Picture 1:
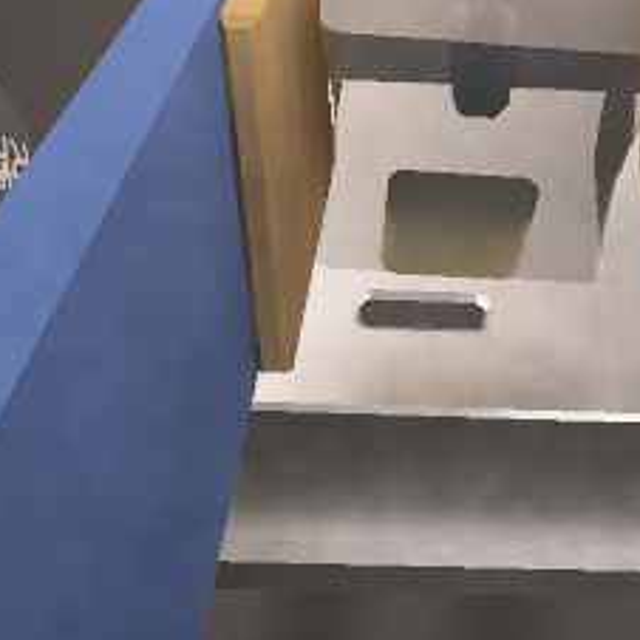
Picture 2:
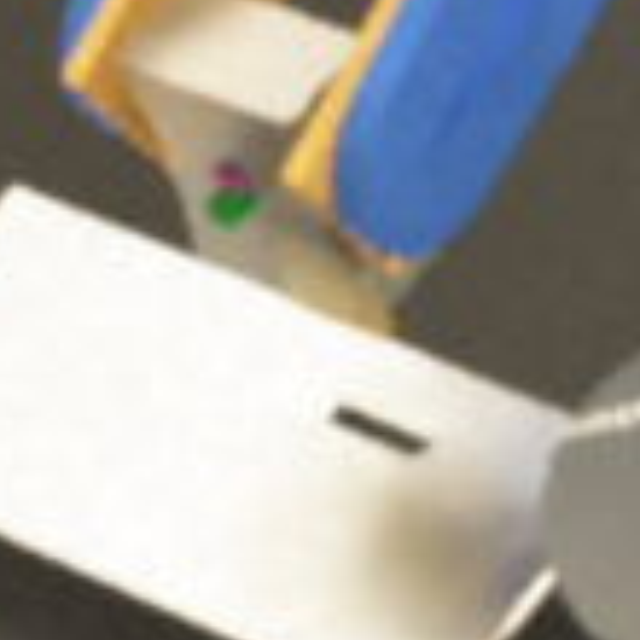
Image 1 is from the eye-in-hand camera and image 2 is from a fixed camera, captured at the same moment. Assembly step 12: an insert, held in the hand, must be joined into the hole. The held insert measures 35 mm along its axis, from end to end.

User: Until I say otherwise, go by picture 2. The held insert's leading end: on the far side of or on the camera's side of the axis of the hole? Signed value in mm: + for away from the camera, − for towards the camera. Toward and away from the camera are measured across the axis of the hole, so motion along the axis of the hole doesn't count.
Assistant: 2.6

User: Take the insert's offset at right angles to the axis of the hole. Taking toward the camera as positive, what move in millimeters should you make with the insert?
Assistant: 2.6 mm

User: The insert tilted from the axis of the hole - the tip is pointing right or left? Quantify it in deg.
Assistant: 1 deg right

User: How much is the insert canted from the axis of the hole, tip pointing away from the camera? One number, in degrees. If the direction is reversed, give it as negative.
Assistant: -2

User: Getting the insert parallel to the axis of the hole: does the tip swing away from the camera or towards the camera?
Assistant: Away
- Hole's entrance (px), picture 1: (422, 310)
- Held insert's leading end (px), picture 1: (448, 264)
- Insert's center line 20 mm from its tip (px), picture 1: (477, 119)
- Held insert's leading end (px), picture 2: (344, 317)
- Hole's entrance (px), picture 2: (377, 425)
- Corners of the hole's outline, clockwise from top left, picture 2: (338, 396), (432, 435), (416, 454), (322, 414)
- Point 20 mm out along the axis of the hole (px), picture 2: (324, 281)
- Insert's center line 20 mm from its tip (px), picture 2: (282, 165)
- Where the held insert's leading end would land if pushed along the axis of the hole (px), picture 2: (376, 403)
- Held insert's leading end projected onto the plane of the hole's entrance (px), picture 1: (441, 333)
